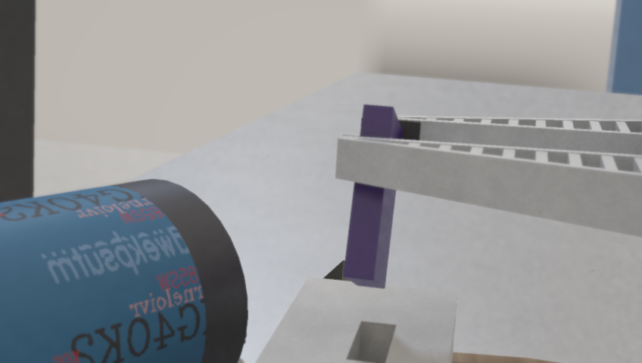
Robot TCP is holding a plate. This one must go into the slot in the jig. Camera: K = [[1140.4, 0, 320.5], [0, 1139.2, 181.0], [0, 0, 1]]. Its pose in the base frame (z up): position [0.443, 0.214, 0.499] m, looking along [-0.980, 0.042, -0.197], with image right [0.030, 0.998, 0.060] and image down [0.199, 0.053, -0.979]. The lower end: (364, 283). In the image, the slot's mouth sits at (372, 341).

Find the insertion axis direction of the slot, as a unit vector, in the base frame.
[0.00, 0.00, -1.00]
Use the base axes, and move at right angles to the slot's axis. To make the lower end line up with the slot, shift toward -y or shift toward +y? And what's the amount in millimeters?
2.2 mm +y
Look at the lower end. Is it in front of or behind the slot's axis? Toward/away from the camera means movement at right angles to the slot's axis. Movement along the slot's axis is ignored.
behind
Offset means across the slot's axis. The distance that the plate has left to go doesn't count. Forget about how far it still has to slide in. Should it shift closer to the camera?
Yes
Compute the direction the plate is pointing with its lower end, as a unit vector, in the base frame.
[0.34, -0.08, -0.94]
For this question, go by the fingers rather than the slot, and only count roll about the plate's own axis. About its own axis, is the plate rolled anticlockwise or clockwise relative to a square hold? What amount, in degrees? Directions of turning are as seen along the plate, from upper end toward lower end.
0 degrees
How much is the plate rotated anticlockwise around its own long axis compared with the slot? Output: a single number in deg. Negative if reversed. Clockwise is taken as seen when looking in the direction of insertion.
-2
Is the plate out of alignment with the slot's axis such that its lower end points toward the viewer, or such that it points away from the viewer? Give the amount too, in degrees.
20 degrees toward
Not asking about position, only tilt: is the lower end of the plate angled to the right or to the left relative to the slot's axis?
left
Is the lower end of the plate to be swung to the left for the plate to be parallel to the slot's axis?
no
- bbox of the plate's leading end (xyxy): [342, 276, 384, 289]
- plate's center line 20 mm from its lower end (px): (375, 195)
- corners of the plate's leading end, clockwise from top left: (342, 276), (373, 280), (384, 289), (356, 285)
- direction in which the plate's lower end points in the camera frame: [-0.12, 0.98, -0.15]
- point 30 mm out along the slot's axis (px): (382, 209)
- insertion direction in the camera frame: [-0.06, 0.98, 0.20]
